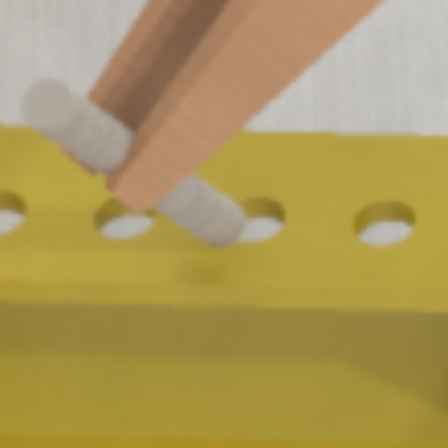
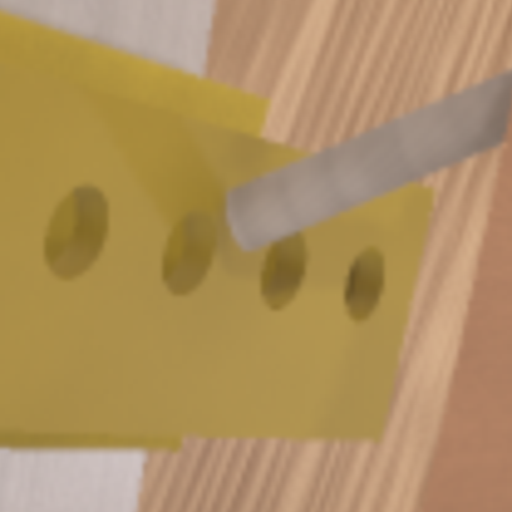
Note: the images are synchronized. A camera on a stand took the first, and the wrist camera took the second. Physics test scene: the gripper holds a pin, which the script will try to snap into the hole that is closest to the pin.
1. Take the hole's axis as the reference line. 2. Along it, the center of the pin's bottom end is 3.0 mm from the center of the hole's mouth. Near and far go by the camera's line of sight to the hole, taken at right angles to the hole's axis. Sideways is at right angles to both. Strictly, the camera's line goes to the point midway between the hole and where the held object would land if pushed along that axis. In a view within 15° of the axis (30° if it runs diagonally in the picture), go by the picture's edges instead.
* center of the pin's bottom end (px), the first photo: (222, 224)
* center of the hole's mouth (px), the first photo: (254, 219)
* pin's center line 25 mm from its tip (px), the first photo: (159, 180)
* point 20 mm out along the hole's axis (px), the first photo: (236, 114)
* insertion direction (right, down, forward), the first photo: [-0.02, 0.77, 0.64]
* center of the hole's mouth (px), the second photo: (189, 252)
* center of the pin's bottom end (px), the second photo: (240, 220)
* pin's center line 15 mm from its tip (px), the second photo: (368, 165)
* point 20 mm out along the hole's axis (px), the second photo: (350, 287)
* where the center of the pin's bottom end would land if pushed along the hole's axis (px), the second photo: (218, 215)
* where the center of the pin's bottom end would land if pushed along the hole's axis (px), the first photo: (225, 239)

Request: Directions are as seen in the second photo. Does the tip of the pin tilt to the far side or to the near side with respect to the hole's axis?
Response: near side

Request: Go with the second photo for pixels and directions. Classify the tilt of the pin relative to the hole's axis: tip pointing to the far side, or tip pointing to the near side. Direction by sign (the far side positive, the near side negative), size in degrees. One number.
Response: -9

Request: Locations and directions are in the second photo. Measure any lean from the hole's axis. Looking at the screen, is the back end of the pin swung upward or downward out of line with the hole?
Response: upward

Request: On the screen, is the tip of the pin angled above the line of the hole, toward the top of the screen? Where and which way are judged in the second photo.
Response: No

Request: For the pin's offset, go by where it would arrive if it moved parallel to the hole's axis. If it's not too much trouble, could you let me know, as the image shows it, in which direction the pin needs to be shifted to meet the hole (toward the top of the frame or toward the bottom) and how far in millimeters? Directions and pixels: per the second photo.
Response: Toward the bottom of the frame, 4.1 mm

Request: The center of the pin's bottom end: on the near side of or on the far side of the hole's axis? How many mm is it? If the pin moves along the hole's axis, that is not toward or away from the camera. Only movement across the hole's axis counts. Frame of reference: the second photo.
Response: far side, 3.2 mm

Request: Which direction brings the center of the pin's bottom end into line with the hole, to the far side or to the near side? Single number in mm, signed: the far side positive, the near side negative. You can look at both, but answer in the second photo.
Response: -3.2

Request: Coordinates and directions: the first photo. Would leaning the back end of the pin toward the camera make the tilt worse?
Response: Yes

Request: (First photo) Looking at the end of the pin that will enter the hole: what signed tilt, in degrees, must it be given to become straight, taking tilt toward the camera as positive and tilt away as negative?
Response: 28°

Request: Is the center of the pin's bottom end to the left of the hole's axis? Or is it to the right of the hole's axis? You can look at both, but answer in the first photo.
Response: left
